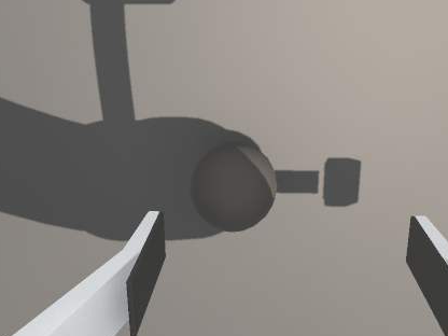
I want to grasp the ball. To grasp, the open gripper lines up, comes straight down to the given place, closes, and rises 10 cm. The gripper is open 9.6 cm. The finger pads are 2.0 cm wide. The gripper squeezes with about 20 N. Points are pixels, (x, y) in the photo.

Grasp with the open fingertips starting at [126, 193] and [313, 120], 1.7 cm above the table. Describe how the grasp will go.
It's held firmly, and lifts cleanly.
